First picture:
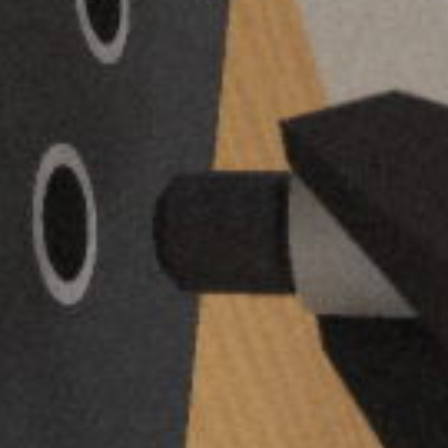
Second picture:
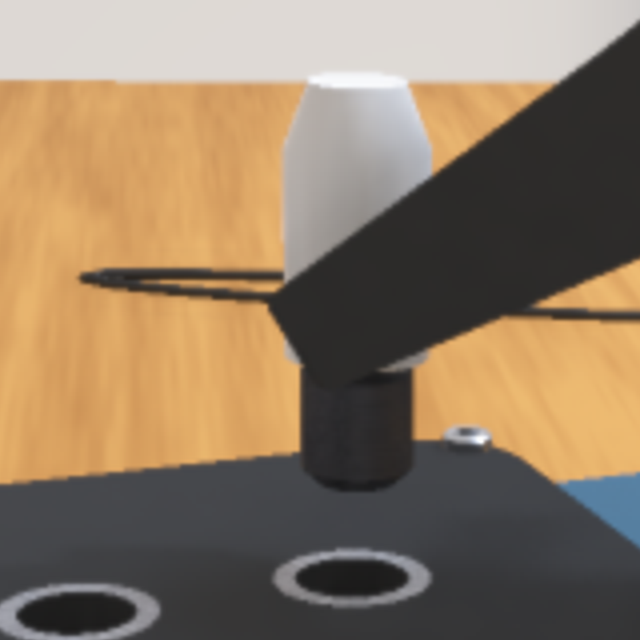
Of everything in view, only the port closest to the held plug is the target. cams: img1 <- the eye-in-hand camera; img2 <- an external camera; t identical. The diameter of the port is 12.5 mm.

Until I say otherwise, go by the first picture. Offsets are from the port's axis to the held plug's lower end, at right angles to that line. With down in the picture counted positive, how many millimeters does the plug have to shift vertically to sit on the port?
-1.1 mm
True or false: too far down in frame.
True
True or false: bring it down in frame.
False
